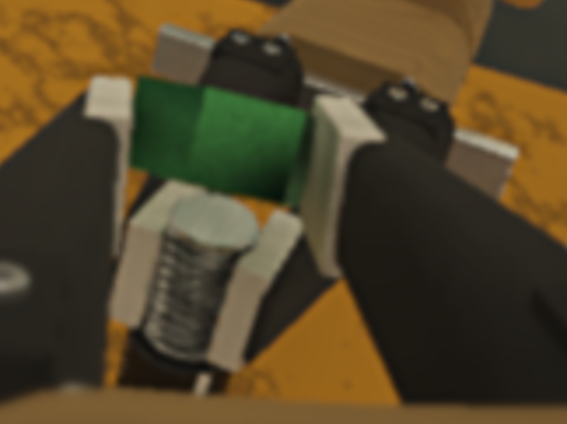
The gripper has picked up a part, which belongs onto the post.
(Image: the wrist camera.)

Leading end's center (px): (210, 185)
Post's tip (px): (215, 218)
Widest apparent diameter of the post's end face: 86 px
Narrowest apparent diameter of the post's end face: 49 px
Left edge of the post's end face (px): (173, 208)
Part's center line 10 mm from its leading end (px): (226, 120)
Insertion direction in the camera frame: [-0.12, 0.87, 0.49]
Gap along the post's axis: 13.8 mm
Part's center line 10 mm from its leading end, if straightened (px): (224, 129)
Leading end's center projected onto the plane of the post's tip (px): (192, 257)
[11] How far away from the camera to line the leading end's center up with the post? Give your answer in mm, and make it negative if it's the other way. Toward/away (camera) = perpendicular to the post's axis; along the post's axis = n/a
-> +12.0
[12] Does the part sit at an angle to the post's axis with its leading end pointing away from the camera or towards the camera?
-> Towards
